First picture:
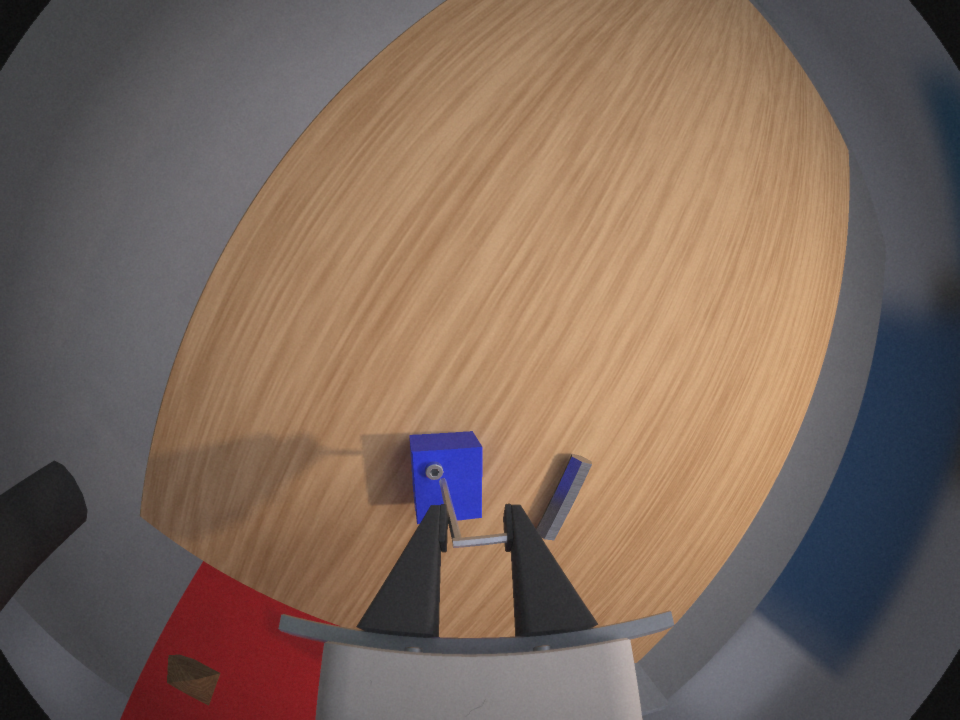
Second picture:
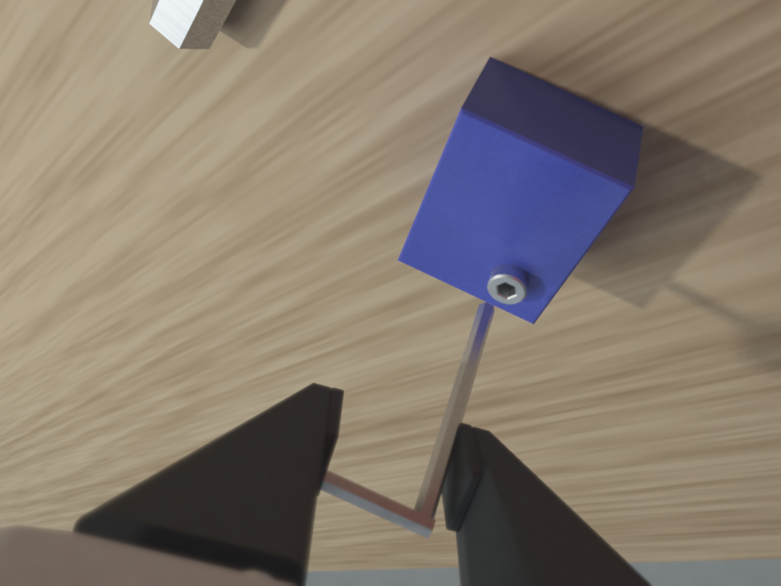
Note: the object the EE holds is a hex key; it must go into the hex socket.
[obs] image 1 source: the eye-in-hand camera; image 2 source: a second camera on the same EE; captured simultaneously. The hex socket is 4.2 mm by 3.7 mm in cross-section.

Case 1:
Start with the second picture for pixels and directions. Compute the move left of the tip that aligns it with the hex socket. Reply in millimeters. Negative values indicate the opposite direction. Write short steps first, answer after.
Tip at [487, 307], hex socket at [506, 290]
Gap along the axis ≈ 7.4 mm
Pushed straight in, it lands at [495, 283]
Its miss has a component of 12.8 px left
Scale that way ≈ 4.87 px/mm
Offset = 12.8 / 4.87 = 2.6 mm
=> -2.6
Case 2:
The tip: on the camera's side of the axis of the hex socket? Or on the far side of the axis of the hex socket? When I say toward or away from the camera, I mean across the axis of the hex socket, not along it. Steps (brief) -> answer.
The second picture: tip at [487, 307], hex socket at [506, 290]
The first picture: tip at [442, 480], hex socket at [434, 472]
Let g be the gap along the axis, d the offset away from the second picture's camera, and s the offset to the right in the second picture
s ≈ -2.6 mm
In the second picture it looks 4.3 mm out along the axis: 0.69 g + 0.73 d + 0.01 s = 4.3
In the first picture it looks 4.4 mm out along the axis: 0.46 g - 0.89 d - 0.01 s = 4.4
Solving: g = 7.4 mm, d = -1.1 mm
=> camera's side
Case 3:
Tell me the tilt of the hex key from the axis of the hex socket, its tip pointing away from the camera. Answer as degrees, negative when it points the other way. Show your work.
If it were straight, the hex key would be seen about 45° from end-on
It's seen about 47° from end-on
Its back end leans 47 - 45 = 2° away from the camera, so its tip points towards the camera
=> -2
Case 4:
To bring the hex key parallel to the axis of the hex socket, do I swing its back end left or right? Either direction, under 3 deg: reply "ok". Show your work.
Tip at [487, 307]
30 mm back along its center line: [449, 431]
If it were straight, that would be at [445, 427]
The difference has a component of 4.8 px right
At about 5.99 px/mm, that's 4.8 / 5.99 = 0.8 mm
Its back end leans asin(0.8 / 30) = 2° that way, so its tip points left
=> ok
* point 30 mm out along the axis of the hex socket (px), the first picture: [443, 506]
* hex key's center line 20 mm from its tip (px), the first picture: [448, 503]
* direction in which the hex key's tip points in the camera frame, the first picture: [-0.20, -0.12, 0.97]
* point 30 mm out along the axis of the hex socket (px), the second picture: [470, 402]
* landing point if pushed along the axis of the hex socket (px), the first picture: [440, 473]
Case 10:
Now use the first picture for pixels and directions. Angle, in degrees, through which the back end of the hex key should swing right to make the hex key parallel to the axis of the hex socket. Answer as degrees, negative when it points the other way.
1
